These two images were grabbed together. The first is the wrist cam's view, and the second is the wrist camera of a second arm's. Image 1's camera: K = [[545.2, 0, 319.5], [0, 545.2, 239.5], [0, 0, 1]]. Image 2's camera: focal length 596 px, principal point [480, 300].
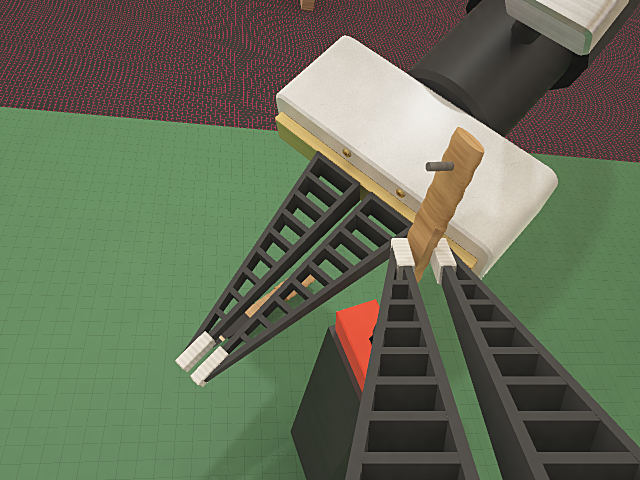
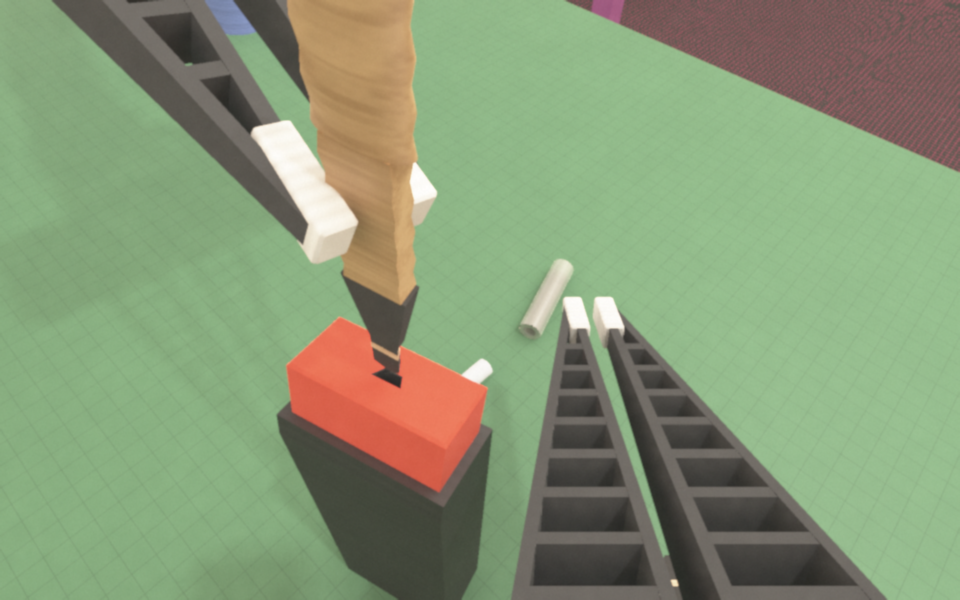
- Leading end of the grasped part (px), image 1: [374, 339]
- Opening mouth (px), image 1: [374, 342]
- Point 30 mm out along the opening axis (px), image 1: [380, 305]
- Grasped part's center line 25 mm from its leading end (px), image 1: [394, 298]
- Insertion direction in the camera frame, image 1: [0.00, 0.61, 0.79]
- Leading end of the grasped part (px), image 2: [390, 368]
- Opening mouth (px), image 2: [389, 376]
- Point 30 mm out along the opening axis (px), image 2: [393, 269]
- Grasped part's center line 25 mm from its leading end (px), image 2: [383, 309]
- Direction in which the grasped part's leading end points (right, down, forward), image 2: [-0.08, 0.52, 0.85]
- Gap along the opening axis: 3 mm
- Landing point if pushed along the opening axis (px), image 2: [390, 376]
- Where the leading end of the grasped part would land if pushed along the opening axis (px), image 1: [374, 342]

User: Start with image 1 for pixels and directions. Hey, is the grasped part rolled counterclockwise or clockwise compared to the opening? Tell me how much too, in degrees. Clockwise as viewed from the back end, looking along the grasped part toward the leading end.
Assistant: 1 deg counterclockwise

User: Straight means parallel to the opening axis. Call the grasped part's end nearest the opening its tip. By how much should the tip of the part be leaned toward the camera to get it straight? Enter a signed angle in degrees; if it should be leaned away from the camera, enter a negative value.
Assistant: -14°
